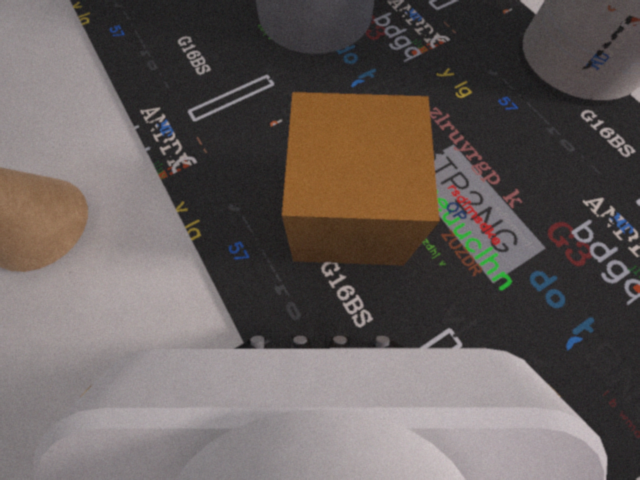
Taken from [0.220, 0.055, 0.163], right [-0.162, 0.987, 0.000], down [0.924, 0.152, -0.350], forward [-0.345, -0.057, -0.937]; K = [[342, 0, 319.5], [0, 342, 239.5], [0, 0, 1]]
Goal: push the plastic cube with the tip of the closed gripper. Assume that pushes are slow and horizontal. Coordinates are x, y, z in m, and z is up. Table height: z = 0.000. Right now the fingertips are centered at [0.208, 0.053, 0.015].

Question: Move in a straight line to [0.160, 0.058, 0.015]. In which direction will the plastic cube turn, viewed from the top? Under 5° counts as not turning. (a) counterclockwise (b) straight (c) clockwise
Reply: b

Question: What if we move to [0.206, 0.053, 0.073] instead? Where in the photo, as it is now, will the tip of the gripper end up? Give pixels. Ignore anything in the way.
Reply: [321, 308]

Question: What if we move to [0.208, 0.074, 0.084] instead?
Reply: [413, 326]

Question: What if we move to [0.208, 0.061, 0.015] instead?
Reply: [339, 339]

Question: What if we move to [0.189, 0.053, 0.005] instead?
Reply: [326, 296]
